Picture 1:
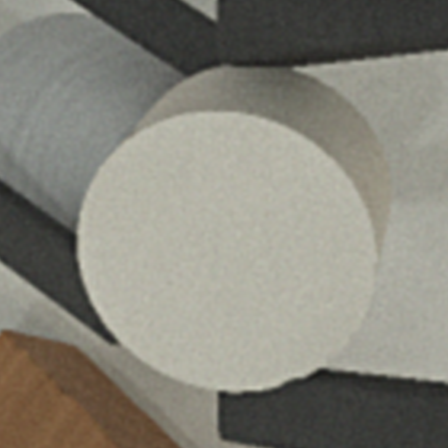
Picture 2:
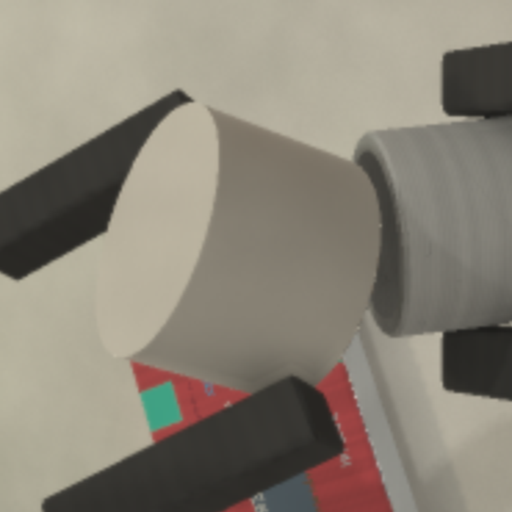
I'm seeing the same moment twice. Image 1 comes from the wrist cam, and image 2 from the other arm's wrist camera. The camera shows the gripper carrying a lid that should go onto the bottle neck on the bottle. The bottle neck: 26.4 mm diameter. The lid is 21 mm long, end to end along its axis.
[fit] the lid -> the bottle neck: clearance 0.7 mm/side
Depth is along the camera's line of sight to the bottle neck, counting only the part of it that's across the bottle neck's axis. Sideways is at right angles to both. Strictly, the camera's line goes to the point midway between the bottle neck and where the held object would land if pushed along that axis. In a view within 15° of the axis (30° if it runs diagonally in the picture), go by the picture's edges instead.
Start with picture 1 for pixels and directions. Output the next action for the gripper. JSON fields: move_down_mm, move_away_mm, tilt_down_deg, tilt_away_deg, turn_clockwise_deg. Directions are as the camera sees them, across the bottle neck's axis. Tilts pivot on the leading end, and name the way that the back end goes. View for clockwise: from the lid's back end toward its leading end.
{"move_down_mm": 4.5, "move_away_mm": 2.6, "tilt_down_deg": -21, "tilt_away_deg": 21, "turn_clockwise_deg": 0}
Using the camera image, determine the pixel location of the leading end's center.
[254, 191]
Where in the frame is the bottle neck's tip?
[229, 220]
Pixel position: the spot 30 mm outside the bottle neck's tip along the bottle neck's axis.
[322, 269]
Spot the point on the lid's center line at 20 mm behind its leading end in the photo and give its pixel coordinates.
[224, 250]
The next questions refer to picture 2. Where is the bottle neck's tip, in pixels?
[375, 235]
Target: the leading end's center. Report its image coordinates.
[307, 278]
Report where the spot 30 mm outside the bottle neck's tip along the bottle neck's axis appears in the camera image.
[140, 263]
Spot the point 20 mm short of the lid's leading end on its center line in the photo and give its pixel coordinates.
[164, 231]
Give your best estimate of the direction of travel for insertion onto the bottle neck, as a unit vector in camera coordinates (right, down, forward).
[0.99, -0.11, 0.11]
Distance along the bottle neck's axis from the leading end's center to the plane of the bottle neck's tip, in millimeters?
9.9 mm
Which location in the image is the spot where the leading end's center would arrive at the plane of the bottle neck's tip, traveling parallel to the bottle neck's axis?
[385, 269]
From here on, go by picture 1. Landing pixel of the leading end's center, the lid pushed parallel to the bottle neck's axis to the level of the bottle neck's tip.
[227, 179]
